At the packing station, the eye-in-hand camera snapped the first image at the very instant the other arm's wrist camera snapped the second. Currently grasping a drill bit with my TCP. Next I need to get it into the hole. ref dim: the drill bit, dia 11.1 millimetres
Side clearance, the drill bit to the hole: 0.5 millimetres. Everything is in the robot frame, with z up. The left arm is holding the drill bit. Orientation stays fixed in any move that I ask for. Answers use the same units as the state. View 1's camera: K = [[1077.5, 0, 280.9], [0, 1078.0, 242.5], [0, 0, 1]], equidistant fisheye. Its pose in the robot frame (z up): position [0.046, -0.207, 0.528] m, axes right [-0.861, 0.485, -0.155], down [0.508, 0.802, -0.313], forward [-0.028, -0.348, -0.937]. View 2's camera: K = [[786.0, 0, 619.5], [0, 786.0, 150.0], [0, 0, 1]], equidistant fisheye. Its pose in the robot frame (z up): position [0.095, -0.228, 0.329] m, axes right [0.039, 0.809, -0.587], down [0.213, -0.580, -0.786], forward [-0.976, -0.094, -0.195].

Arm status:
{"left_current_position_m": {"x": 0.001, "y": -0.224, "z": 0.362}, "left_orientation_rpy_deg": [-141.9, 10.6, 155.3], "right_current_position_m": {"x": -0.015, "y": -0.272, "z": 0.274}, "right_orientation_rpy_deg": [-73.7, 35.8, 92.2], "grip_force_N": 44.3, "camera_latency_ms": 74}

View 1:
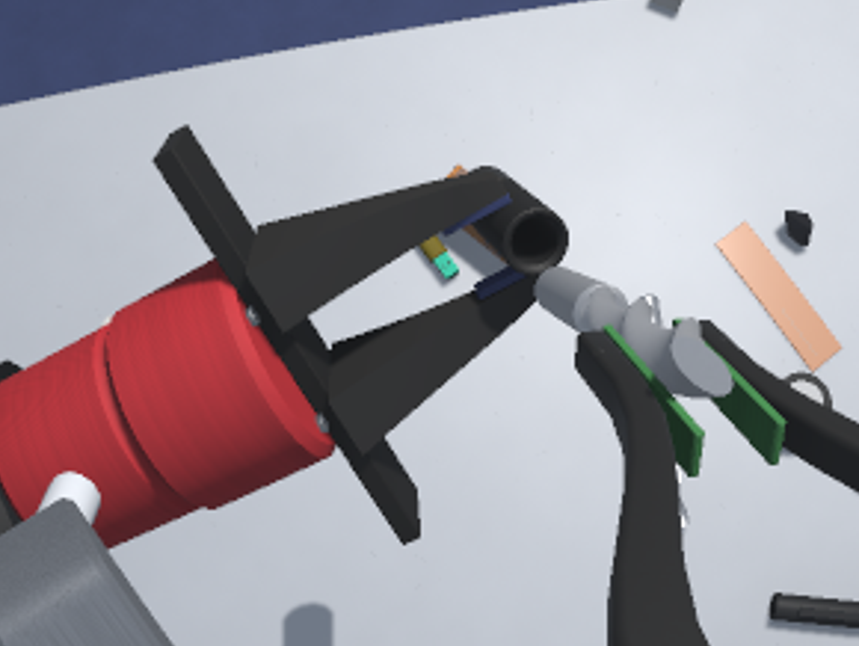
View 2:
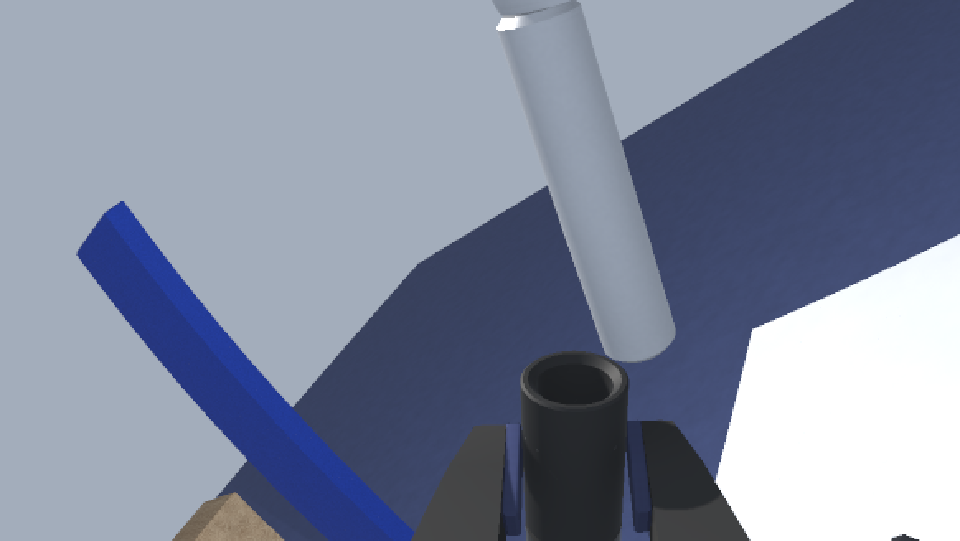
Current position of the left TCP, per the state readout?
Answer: {"x": 0.001, "y": -0.224, "z": 0.362}
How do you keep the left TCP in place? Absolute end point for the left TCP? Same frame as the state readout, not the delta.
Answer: {"x": 0.001, "y": -0.224, "z": 0.362}
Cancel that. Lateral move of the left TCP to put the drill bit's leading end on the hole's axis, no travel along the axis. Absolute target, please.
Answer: {"x": -0.001, "y": -0.232, "z": 0.368}
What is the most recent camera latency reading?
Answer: 74 ms
